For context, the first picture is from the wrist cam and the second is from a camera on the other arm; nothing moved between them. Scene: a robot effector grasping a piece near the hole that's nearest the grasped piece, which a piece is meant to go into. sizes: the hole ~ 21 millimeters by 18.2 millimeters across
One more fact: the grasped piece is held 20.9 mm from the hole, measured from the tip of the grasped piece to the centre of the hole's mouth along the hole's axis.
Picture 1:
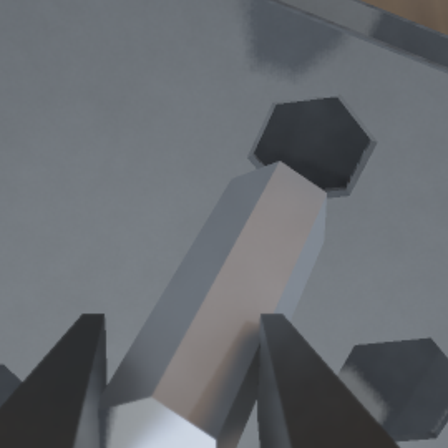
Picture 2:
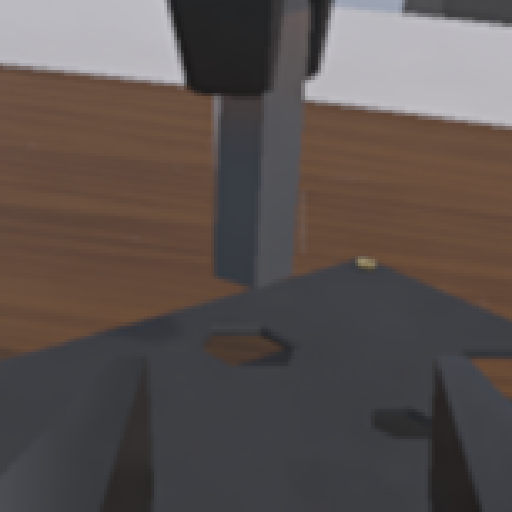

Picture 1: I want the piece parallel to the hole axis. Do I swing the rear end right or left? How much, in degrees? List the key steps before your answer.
Tip at (277, 210)
50 mm back along its center line: (178, 405)
If it were straight, that would be at (284, 404)
The difference has a component of 107.0 px left
At about 8.01 px/mm, that's 107.0 / 8.01 = 13.4 mm
Its rear end leans asin(13.4 / 50) = 16° that way, so its tip points right
Final answer: Right, 16°
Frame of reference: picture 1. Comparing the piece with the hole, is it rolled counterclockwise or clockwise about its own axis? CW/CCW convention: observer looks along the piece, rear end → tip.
Counterclockwise
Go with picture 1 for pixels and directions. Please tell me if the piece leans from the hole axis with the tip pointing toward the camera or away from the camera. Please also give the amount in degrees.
Toward, 1°
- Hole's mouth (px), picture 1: (312, 149)
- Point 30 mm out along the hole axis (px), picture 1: (320, 234)
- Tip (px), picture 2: (250, 262)
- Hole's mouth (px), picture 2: (248, 345)
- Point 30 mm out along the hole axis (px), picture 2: (263, 211)
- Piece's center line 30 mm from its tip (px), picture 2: (256, 135)
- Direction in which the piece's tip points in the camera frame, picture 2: [-0.05, 0.79, 0.61]
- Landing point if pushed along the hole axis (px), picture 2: (240, 356)
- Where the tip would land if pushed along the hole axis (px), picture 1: (276, 153)
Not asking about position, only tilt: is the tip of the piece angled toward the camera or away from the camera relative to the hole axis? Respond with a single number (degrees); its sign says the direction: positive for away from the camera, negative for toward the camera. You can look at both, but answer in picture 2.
+15
